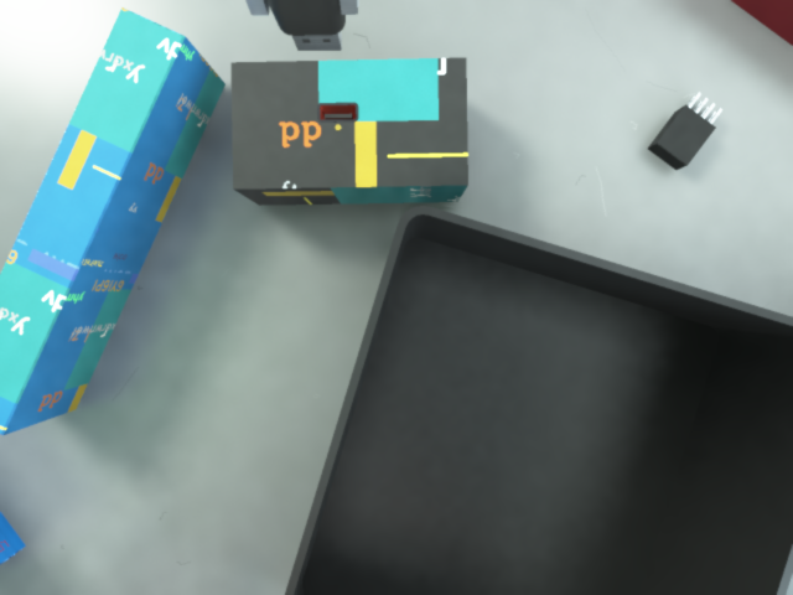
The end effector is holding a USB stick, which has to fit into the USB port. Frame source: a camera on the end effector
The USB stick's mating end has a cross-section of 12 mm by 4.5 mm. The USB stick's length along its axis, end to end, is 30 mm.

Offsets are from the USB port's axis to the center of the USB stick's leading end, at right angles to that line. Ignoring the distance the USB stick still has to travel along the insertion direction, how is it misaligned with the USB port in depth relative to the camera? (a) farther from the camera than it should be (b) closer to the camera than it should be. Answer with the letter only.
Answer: a
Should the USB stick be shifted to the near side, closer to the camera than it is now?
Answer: Yes
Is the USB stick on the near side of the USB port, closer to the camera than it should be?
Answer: No
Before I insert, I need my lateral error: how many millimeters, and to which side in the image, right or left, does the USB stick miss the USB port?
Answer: 2 mm, right
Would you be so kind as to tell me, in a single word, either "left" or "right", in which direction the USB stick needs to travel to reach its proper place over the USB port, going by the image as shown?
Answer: left
